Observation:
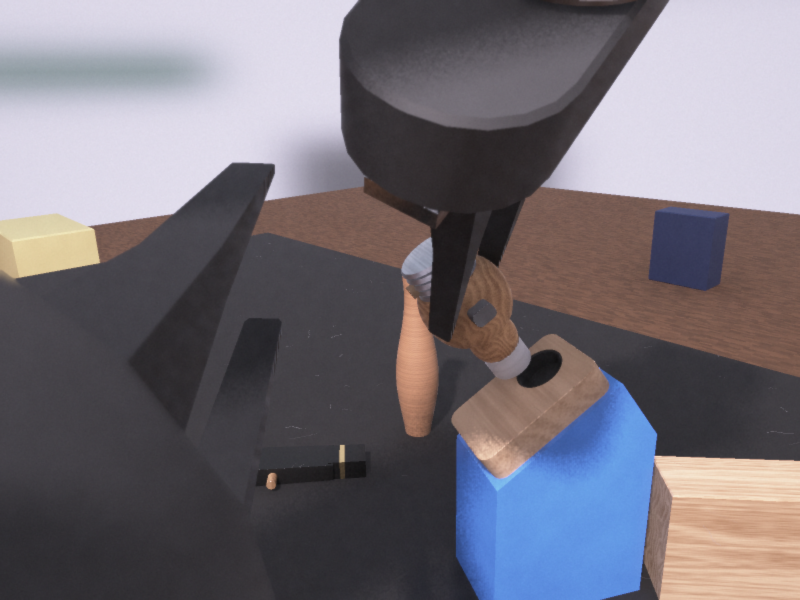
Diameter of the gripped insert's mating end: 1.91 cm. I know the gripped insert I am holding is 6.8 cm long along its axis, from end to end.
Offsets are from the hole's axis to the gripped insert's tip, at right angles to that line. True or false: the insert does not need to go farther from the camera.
True
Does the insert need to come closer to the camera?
Yes.
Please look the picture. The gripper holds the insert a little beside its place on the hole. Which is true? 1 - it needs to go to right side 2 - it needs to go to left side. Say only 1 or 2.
1
